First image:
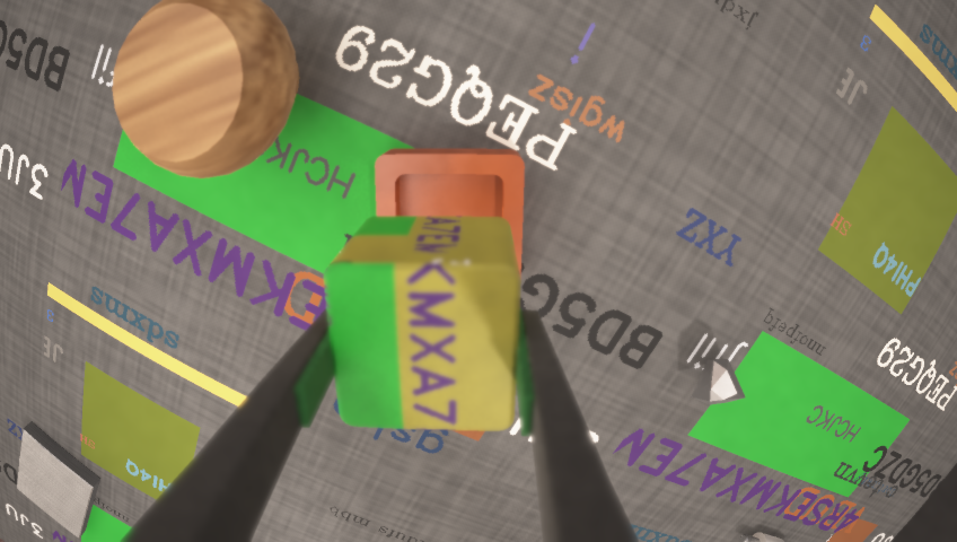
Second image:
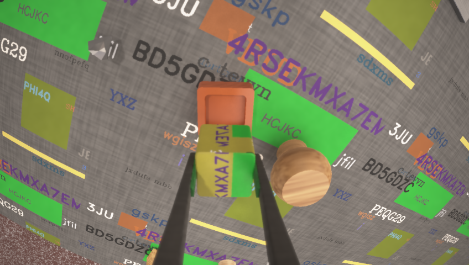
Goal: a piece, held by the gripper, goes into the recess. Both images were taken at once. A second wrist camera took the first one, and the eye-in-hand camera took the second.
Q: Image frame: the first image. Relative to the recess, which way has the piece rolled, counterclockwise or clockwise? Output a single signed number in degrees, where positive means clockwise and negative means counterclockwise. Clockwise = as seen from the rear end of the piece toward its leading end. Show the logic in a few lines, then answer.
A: Across its leading end, its midline runs from [370, 284] to [504, 285]
Matched to the recess, that would run from [370, 284] to [504, 285]
So it's rolled about 0°
So: 0
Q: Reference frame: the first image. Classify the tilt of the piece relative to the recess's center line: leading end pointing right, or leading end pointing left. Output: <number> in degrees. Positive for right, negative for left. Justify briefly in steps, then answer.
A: Leading end at [437, 284]
30 mm back along its center line: [422, 353]
If it were straight, that would be at [421, 353]
The difference has a component of 0.8 px right
At about 6.42 px/mm, that's 0.8 / 6.42 = 0.1 mm
Its rear end leans asin(0.1 / 30) = 0° that way
So: 0
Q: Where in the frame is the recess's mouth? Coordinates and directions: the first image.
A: [449, 227]
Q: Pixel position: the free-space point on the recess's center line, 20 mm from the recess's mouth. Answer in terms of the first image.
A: [444, 247]
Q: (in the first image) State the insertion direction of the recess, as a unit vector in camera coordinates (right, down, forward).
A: [0.01, -0.33, 0.94]
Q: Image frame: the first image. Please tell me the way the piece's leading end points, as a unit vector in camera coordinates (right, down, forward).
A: [0.00, -0.33, 0.94]
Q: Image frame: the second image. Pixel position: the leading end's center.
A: [224, 145]
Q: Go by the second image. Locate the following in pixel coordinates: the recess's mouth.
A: [225, 113]
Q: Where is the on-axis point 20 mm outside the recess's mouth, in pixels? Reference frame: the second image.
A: [225, 126]
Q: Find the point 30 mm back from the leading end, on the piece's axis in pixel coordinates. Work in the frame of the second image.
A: [224, 176]
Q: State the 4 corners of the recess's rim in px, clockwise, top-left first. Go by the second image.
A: [204, 94], [246, 95], [244, 131], [205, 131]
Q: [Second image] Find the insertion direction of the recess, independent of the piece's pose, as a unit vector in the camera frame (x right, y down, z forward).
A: [-0.03, -0.49, 0.87]
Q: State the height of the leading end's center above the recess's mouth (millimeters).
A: 45.7 mm
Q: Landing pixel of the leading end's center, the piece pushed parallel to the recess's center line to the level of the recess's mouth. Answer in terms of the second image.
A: [224, 113]
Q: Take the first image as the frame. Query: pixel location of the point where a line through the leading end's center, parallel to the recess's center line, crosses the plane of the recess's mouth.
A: [450, 227]
